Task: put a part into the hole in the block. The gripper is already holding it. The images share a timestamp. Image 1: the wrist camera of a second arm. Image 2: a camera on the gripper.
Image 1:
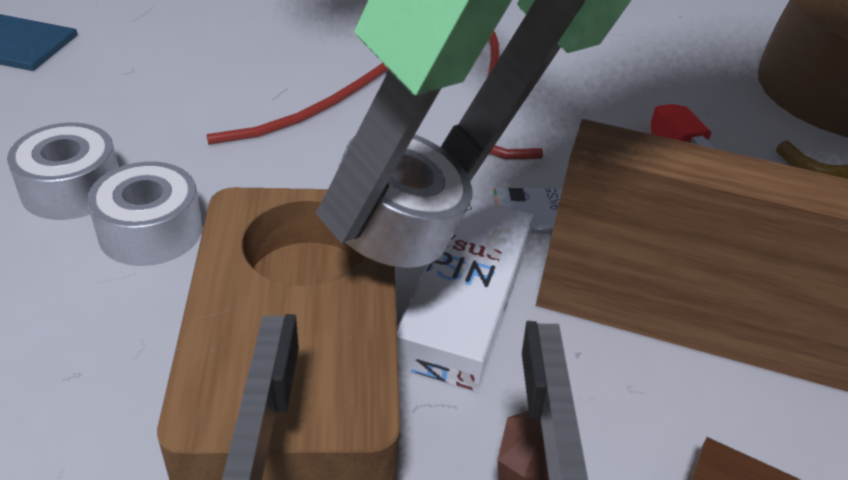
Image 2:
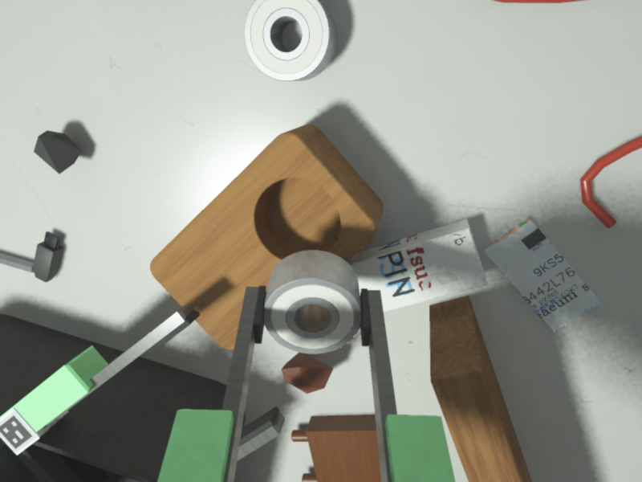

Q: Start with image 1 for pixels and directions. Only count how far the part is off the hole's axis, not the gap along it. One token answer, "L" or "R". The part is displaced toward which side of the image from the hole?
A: R
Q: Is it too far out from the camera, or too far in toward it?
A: Too far in toward the camera, 8 mm.
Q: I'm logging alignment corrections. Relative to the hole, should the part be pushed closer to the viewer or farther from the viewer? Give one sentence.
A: It should be pushed farther from the viewer.
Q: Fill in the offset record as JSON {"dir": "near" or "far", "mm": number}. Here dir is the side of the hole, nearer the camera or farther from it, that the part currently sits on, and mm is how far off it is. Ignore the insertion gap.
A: {"dir": "near", "mm": 8}
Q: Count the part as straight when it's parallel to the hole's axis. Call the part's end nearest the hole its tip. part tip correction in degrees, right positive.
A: 17
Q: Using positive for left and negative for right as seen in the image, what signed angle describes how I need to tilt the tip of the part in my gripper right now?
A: -17°
